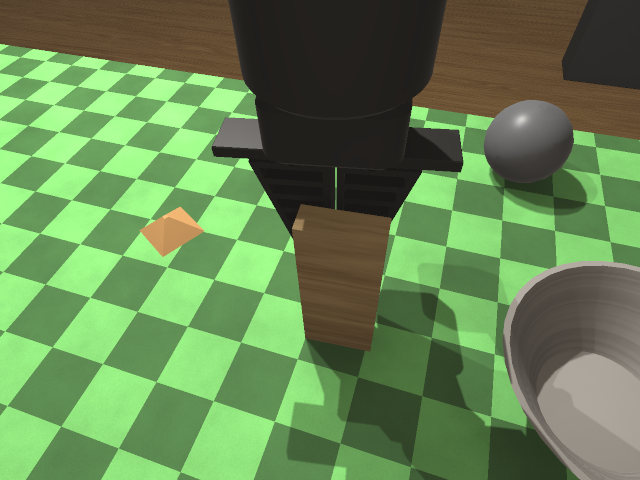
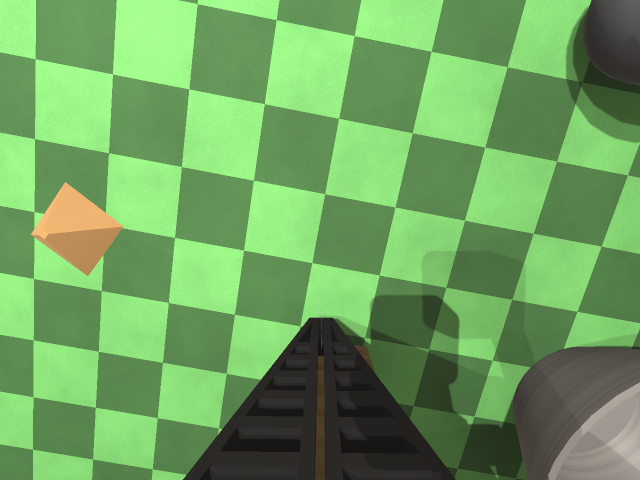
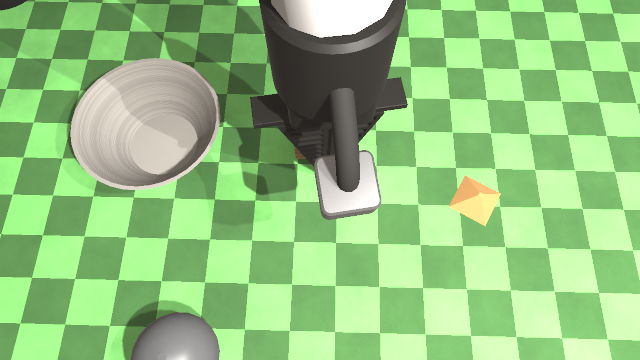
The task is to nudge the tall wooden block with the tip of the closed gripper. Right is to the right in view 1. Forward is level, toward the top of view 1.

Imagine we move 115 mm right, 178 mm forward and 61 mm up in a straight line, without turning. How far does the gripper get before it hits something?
All the way
